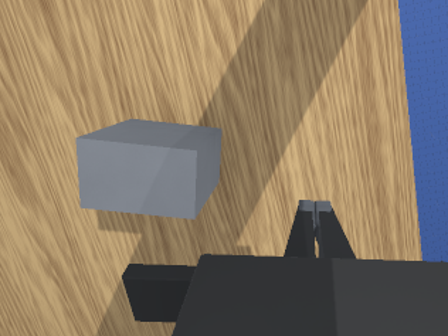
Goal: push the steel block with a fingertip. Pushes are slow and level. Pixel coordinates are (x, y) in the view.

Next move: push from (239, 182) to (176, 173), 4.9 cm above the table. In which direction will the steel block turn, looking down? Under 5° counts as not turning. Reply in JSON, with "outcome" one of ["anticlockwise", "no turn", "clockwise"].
{"outcome": "no turn"}

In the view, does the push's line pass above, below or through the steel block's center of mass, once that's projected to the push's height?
Through it

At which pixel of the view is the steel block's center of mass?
(159, 163)

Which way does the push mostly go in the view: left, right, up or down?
left
